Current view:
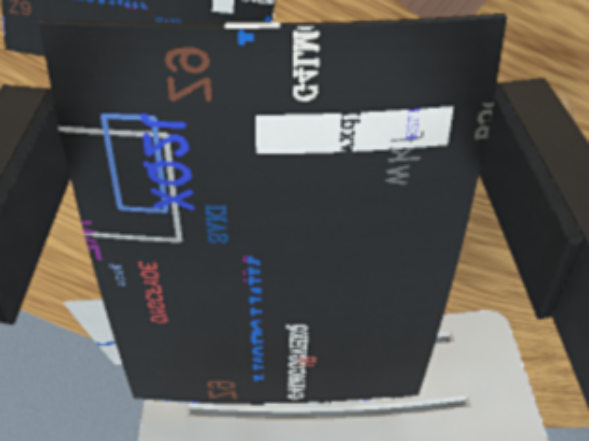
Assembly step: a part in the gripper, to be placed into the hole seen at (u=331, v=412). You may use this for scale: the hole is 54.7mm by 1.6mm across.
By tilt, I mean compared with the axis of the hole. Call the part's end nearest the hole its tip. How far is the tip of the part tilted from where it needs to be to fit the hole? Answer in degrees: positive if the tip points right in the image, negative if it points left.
+3°

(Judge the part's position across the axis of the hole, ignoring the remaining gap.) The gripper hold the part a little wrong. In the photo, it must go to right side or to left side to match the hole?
Right side

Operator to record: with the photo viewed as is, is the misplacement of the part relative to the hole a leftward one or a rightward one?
Leftward

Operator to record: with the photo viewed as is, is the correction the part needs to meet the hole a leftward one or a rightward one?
Rightward
